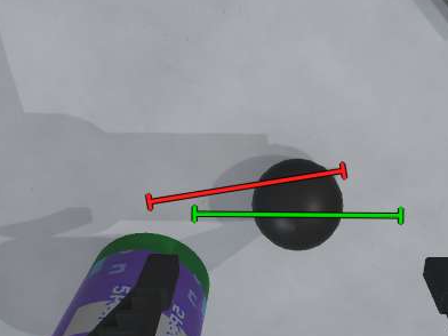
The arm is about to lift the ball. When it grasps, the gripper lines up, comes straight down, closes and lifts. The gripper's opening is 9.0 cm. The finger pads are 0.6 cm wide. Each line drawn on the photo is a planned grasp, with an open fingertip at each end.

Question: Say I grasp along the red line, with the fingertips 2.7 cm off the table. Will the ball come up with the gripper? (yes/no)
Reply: no
